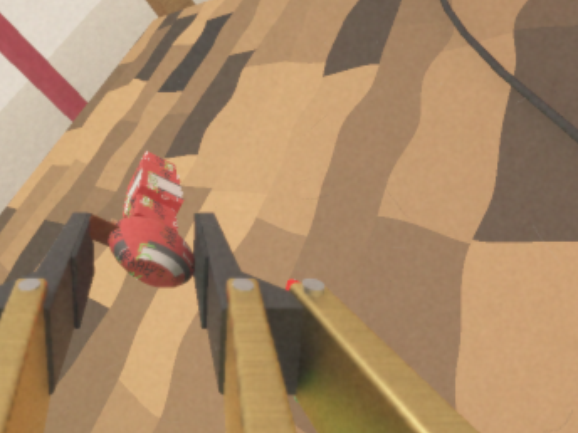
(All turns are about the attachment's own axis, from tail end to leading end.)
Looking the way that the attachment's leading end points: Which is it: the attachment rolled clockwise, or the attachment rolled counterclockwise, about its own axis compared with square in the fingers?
clockwise

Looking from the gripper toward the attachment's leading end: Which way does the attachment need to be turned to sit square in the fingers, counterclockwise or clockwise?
counterclockwise

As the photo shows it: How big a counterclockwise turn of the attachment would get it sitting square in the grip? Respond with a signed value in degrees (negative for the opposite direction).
26.4

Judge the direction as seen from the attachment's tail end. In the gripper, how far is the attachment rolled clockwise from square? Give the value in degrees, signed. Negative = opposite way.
26.4

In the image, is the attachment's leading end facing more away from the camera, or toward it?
away
